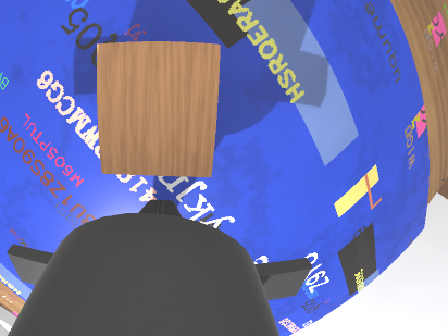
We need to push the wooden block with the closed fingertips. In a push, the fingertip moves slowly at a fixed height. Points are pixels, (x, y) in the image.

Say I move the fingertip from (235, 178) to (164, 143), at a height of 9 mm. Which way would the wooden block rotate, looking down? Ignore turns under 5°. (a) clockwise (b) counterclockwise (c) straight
a
